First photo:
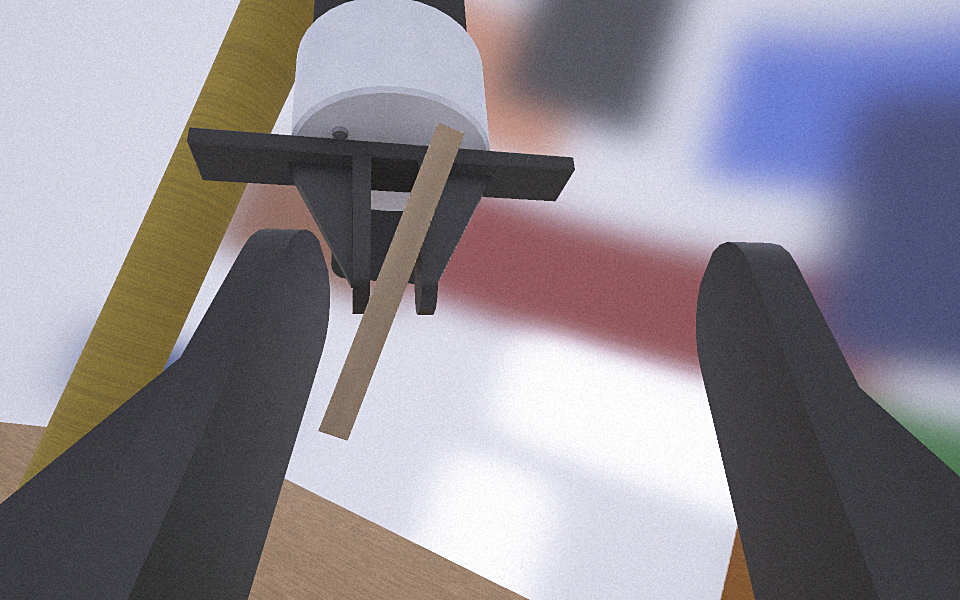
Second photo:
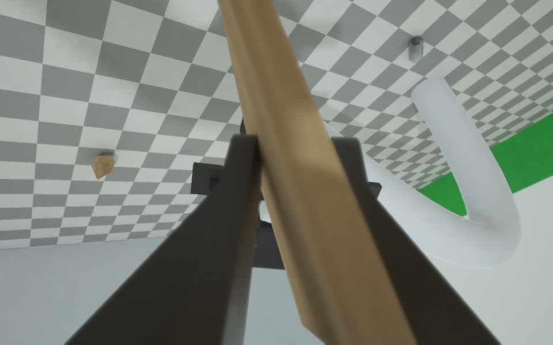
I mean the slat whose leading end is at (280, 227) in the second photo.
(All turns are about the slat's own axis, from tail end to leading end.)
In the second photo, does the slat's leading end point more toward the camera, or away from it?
away
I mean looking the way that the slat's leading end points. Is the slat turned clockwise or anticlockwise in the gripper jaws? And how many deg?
20° anticlockwise
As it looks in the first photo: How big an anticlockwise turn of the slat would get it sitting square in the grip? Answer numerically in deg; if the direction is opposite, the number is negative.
20
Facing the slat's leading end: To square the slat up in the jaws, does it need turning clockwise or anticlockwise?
anticlockwise
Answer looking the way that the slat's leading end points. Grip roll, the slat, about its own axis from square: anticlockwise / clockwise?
anticlockwise
